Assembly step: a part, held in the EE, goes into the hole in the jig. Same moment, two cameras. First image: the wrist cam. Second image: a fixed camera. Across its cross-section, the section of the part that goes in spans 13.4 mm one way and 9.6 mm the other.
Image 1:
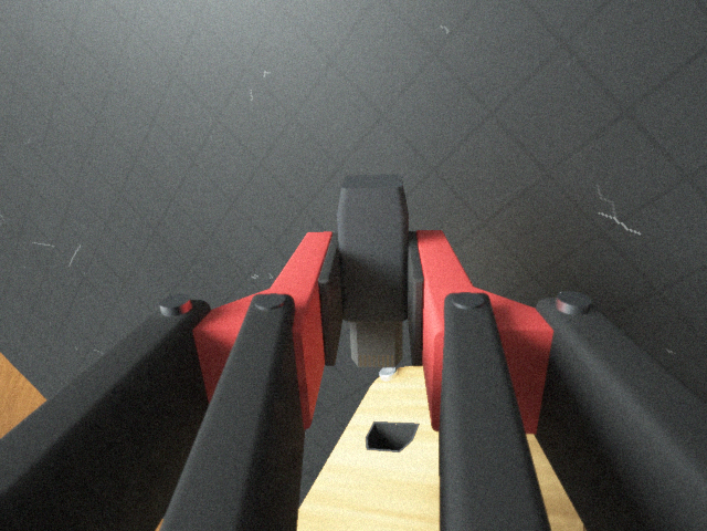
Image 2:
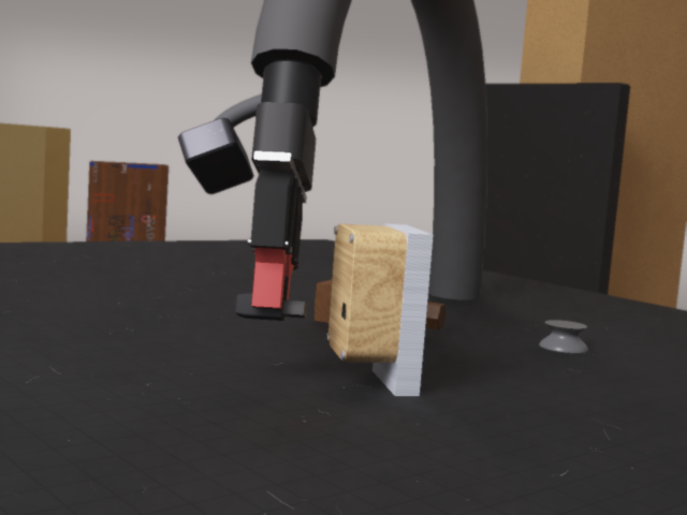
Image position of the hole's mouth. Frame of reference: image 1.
(389, 436)
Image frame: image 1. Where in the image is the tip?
(376, 356)
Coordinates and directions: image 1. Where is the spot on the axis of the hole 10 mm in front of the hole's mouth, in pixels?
(379, 408)
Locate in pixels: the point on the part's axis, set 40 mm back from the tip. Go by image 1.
(373, 211)
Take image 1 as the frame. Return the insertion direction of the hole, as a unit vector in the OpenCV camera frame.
[0.32, 0.90, 0.29]
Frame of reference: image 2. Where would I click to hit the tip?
(305, 309)
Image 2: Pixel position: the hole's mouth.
(344, 310)
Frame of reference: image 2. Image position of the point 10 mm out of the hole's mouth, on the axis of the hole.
(329, 310)
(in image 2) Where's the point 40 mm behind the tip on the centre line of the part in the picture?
(248, 306)
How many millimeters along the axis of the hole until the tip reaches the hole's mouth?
26 mm
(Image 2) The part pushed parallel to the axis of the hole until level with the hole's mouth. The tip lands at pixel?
(342, 311)
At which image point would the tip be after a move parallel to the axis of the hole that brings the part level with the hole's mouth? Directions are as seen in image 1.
(405, 434)
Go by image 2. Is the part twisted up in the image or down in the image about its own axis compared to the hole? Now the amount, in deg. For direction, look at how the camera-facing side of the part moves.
Up, 20°
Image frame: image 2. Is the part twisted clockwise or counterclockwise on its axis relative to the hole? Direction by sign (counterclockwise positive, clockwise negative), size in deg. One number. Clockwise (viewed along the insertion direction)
20
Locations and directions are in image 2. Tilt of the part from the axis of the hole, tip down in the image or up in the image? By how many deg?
Down, 1°
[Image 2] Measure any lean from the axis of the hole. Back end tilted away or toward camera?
away
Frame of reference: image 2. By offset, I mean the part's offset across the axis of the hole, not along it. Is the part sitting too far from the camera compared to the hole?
Yes
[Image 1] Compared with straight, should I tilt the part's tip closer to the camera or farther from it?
Closer to the camera.
